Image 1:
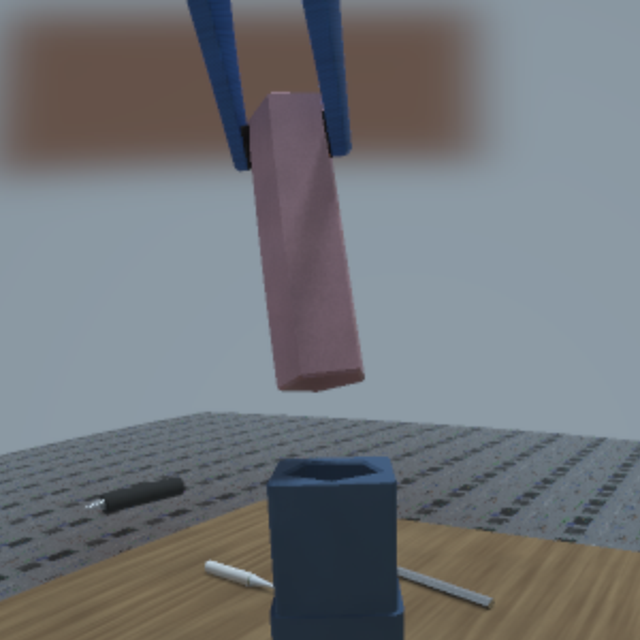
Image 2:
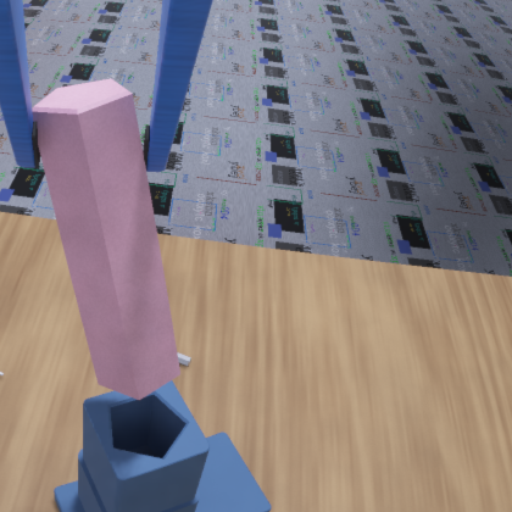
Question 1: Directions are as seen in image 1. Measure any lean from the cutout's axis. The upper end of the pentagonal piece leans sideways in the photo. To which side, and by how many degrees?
Left, 7°
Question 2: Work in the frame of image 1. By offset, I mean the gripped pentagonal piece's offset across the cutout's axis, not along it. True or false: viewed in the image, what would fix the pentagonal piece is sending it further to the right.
True
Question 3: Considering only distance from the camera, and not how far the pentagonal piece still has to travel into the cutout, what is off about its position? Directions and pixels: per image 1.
It is too far from the camera
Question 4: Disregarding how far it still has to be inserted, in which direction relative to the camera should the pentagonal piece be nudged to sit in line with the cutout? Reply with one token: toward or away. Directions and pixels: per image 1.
toward
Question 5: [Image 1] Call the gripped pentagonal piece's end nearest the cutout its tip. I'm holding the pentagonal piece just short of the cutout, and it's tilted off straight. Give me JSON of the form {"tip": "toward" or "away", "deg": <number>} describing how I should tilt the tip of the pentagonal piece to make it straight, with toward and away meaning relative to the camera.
{"tip": "away", "deg": 15}
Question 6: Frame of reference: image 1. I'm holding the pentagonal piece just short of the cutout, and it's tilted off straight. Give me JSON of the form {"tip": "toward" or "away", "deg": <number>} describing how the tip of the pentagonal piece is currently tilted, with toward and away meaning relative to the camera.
{"tip": "toward", "deg": 15}
